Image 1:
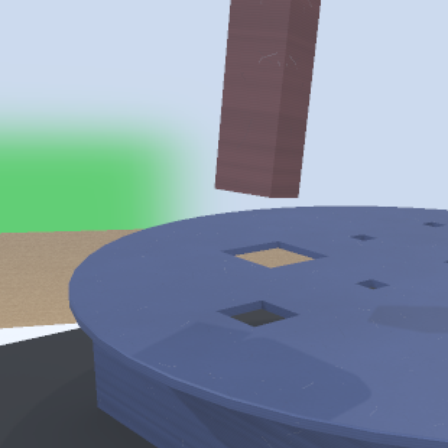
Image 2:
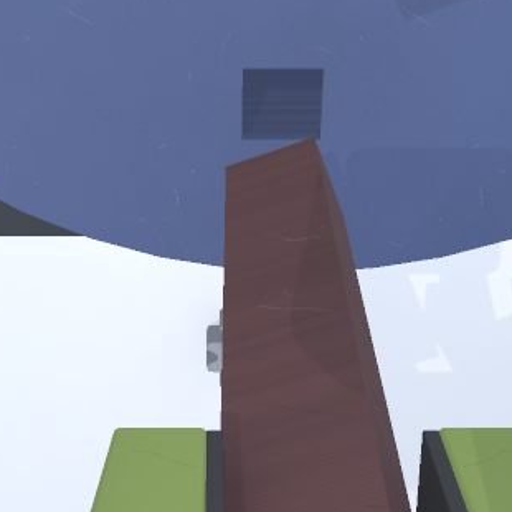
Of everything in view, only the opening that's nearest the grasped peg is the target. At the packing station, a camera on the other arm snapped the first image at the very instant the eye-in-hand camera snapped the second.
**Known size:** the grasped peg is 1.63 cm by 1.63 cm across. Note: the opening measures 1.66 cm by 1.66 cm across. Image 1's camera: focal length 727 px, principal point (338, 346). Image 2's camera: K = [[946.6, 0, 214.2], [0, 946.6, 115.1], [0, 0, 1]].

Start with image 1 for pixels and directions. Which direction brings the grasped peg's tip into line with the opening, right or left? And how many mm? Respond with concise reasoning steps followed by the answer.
Tip at (257, 193), opening at (258, 312)
Gap along the axis ≈ 32.9 mm
Pushed straight in, it lands at (256, 311)
Its miss has a component of 2.3 px left
Scale that way ≈ 3.6 px/mm
Offset = 2.3 / 3.6 = 0.6 mm
Answer: 0.6 mm right
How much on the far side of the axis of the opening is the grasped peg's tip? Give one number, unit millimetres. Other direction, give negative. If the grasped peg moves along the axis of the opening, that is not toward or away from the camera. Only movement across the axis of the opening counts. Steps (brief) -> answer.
Image 1: tip at (257, 193), opening at (258, 312)
Image 2: tip at (285, 191), opening at (282, 104)
Let g be the gap along the axis, d the offset away from image 1's camera, and s the offset to the right in image 1
s ≈ -0.6 mm
In image 1 it looks 31.6 mm out along the axis: 0.95 g + 0.32 d = 31.6
In image 2 it looks 15.2 mm out along the axis: 0.48 g - 0.66 d - 0.58 s = 15.2
Solving: g = 32.8 mm, d = 1.4 mm
Answer: 1.4
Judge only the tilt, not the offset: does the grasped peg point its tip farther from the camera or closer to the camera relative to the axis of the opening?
Closer
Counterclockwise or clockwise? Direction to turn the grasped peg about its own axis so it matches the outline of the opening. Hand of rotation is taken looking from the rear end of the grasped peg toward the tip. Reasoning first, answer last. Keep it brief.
Across its tip, its midline runs from (230, 188) to (284, 197)
Matched to the opening, that would run from (238, 189) to (277, 197)
So it's rolled about 21° counterclockwise
Answer: Clockwise
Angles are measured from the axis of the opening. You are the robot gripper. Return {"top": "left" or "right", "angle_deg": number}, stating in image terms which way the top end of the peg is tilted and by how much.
{"top": "right", "angle_deg": 5}
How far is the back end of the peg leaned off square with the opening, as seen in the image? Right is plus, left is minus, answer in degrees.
5°
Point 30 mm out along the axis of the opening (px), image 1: (259, 205)
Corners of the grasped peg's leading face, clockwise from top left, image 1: (214, 188), (245, 189), (298, 197), (270, 197)
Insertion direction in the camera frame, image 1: [-0.05, 0.93, 0.36]
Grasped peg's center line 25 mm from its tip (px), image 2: (293, 264)
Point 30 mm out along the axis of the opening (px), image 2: (292, 184)
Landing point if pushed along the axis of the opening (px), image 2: (274, 102)
